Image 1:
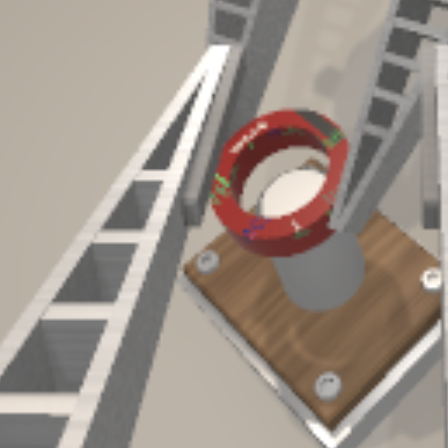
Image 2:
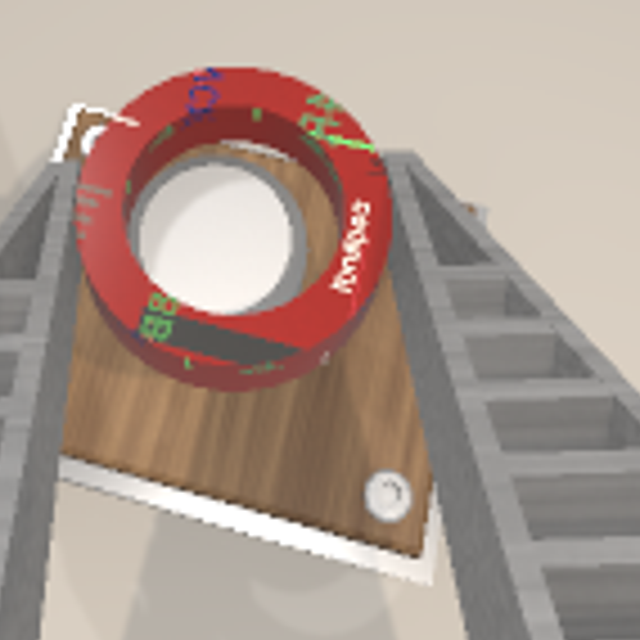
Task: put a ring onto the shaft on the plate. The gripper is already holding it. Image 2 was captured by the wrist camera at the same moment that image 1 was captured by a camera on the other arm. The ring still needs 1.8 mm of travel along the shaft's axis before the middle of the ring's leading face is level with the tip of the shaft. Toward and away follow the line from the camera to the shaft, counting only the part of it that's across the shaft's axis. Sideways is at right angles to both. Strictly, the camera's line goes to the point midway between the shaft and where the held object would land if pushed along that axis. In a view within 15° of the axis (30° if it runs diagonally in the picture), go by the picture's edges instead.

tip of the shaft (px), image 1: [297, 199]
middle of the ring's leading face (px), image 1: [290, 190]
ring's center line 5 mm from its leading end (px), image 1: [283, 179]
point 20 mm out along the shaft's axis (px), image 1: [277, 146]
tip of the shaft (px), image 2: [215, 237]
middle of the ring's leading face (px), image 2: [233, 237]
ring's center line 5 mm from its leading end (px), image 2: [233, 218]
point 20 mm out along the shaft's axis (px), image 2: [213, 177]
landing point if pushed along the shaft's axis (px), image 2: [232, 241]
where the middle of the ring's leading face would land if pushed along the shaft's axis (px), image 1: [291, 195]
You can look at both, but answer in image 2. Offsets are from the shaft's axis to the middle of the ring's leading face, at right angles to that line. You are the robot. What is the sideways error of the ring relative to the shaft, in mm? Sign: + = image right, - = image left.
+2.0 mm
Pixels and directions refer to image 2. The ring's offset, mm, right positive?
2.0 mm
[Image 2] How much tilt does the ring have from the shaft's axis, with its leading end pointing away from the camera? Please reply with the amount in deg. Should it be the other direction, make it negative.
-6
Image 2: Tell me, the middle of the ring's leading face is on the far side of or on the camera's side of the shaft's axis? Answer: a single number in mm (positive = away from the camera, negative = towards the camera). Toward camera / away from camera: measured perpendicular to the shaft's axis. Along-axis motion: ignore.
-0.5
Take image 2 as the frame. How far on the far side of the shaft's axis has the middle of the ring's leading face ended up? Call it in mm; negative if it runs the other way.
-0.5
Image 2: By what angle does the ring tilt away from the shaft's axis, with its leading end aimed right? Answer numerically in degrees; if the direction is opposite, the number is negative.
0
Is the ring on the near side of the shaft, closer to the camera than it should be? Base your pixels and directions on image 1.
No
